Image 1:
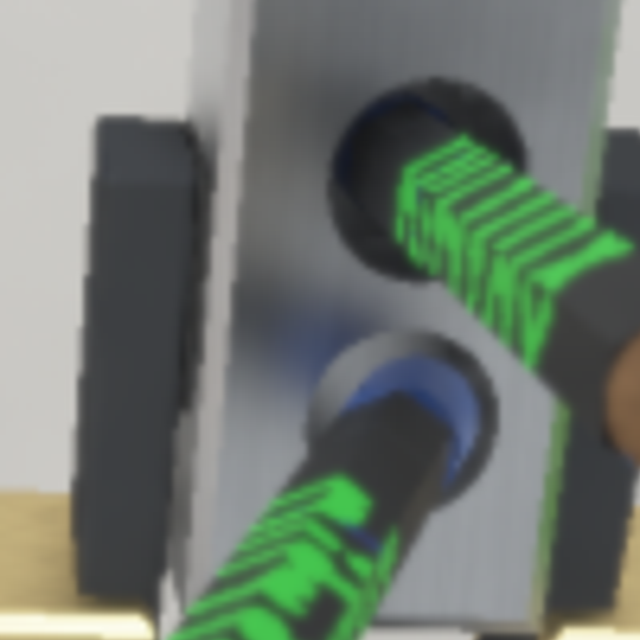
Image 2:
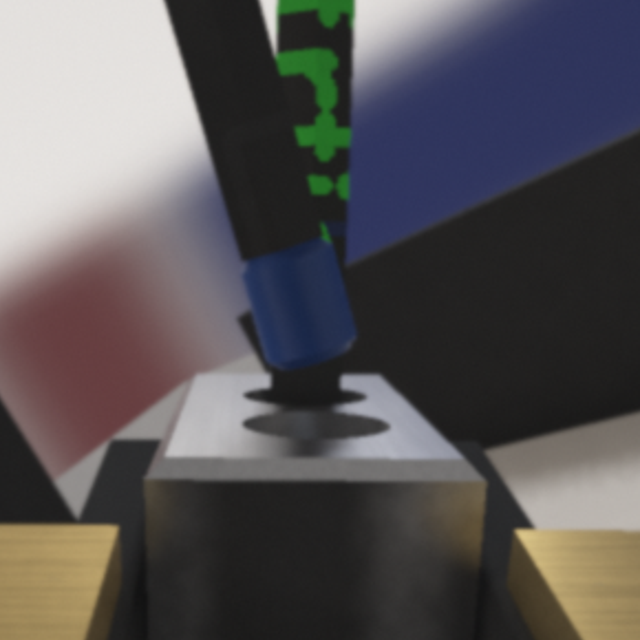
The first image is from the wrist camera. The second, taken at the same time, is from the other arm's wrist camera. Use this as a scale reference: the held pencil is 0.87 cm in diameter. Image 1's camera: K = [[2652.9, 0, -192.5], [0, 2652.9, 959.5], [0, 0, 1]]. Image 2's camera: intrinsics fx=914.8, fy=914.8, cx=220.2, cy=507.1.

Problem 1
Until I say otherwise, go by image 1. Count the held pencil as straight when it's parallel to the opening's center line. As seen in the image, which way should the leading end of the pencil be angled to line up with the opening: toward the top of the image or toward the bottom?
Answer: bottom
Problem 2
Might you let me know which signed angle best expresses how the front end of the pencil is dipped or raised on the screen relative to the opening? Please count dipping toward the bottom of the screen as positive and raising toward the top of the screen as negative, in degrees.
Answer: -2°
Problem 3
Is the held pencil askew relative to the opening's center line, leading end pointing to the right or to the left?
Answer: right
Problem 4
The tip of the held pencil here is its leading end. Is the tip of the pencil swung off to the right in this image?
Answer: Yes.
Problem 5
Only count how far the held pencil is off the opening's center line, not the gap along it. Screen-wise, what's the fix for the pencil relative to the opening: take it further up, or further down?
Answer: Take it further down on the screen.
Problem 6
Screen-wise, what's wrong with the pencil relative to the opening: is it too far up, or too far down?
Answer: It's too far up on the screen.
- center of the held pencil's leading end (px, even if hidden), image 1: (415, 415)
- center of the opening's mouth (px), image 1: (402, 426)
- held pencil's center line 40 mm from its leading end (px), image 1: (306, 582)
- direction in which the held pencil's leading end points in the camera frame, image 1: [0.35, -0.41, 0.84]
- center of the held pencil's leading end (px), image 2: (314, 357)
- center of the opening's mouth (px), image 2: (315, 424)
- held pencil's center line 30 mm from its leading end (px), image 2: (216, 15)
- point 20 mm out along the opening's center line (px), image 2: (322, 197)
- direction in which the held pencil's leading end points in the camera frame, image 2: [0.30, 0.91, 0.29]
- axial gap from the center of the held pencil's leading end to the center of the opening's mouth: 5.9 mm
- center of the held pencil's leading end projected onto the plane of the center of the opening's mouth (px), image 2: (312, 420)
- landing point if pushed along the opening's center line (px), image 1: (402, 397)
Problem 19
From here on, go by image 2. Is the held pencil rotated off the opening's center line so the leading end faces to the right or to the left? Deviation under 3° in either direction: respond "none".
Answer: right
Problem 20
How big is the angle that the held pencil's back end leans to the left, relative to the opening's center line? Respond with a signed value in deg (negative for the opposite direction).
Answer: 17
